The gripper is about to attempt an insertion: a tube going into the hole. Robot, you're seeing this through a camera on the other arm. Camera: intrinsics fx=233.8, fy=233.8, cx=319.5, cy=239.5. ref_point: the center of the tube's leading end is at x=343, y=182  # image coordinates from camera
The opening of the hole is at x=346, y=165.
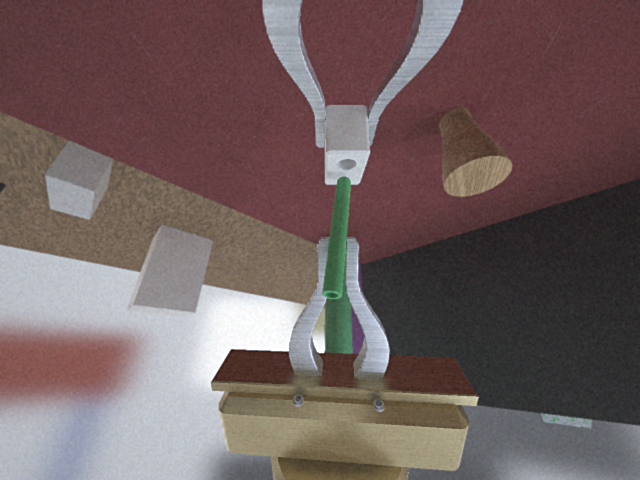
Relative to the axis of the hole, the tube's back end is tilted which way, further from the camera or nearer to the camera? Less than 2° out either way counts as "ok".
nearer
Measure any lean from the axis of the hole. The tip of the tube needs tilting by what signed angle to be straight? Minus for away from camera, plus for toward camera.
+23°
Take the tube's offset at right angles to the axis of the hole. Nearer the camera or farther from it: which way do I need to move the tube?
Nearer the camera.
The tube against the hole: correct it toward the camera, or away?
toward the camera
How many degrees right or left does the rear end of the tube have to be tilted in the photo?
5° right.
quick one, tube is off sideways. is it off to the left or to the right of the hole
to the left
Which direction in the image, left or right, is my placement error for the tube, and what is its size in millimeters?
Left, 1.5 mm
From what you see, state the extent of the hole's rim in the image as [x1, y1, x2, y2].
[337, 159, 356, 170]
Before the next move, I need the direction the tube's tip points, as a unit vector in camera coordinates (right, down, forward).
[0.13, -0.79, 0.59]
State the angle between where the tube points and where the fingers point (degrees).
55
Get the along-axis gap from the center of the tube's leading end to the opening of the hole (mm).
4.3
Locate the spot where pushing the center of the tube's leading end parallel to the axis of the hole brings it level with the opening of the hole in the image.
x=343, y=173
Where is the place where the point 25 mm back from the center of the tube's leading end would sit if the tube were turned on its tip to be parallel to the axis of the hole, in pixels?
x=345, y=232
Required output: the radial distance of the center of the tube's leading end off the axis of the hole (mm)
7.6
